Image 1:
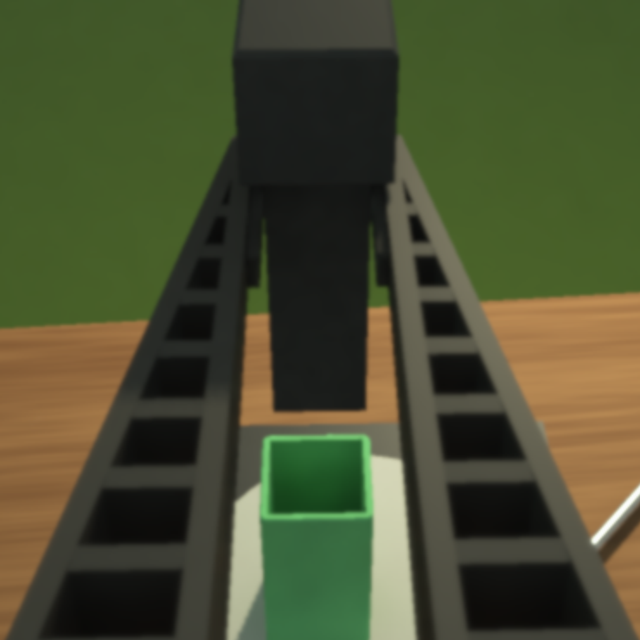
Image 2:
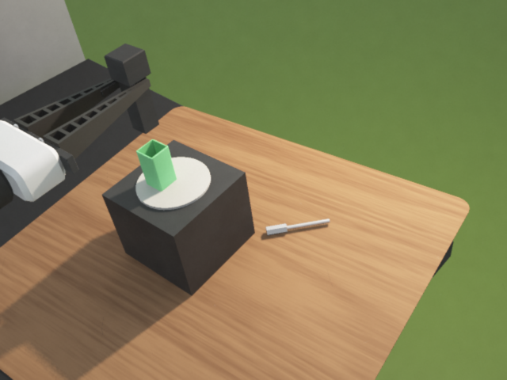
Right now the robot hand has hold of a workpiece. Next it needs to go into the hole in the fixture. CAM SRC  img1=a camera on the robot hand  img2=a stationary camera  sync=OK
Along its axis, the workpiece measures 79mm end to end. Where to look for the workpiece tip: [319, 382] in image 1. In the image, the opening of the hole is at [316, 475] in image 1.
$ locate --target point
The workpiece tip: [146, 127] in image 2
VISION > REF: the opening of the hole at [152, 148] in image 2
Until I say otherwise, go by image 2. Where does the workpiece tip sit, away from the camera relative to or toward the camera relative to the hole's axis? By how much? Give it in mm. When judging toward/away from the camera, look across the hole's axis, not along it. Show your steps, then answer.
Image 2: tip at [146, 127], hole at [152, 148]
Image 1: tip at [319, 382], hole at [316, 475]
Let g be the gap along the axis, d the offset away from image 2's camera, and s the offset to the right in image 2
s ≈ 0.9 mm
In image 2 it looks 20.9 mm out along the axis: 0.81 g + 0.59 d = 20.9
In image 1 it looks 0.8 mm across the axis (right is positive): -0.83 d + 0.55 s = 0.8
Solving: g = 26.1 mm, d = -0.4 mm
So: Toward, 0.4 mm
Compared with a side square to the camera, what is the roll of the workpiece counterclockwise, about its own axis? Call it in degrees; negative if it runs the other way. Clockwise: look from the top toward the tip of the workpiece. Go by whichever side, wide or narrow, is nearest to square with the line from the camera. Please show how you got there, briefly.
Across its tip, its midline runs from [140, 131] to [152, 122]
Square to the camera, that would run from [138, 129] to [154, 124]
So it's rolled about 33° counterclockwise
So: 33
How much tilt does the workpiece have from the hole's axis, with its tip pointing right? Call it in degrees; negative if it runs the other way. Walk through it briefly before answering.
Tip at [146, 127]
50 mm back along its center line: [132, 81]
If it were straight, that would be at [132, 81]
The difference has a component of 0.0 px left
At about 1.15 px/mm, that's 0.0 / 1.15 = 0.0 mm
Its top leans asin(0.0 / 50) = 0° that way
So: 0
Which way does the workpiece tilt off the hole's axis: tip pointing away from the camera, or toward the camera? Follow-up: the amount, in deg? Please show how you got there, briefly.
Tip at [146, 127]
50 mm back along its center line: [132, 81]
If it were straight, that would be at [132, 81]
The difference has a component of 0.0 px away from the camera
At about 0.57 px/mm, that's 0.0 / 0.57 = 0.0 mm
Its top leans asin(0.0 / 50) = 0° that way
So: 0°
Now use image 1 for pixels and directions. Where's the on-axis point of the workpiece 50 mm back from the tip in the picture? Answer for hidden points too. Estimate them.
[317, 170]
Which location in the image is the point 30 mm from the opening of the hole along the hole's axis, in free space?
[315, 370]
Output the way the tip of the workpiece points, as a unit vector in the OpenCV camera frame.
[-0.01, 0.82, 0.57]
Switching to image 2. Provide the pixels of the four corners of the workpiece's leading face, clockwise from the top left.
[134, 128], [146, 120], [158, 125], [146, 134]
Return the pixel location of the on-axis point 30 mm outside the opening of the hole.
[144, 123]
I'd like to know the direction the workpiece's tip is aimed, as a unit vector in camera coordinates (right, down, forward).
[0.11, 0.73, 0.68]
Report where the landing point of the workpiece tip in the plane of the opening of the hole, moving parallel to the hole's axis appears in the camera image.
[152, 148]
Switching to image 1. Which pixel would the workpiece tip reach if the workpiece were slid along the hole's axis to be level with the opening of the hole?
[320, 473]
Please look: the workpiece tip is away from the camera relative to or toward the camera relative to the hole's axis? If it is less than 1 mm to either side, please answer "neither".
neither
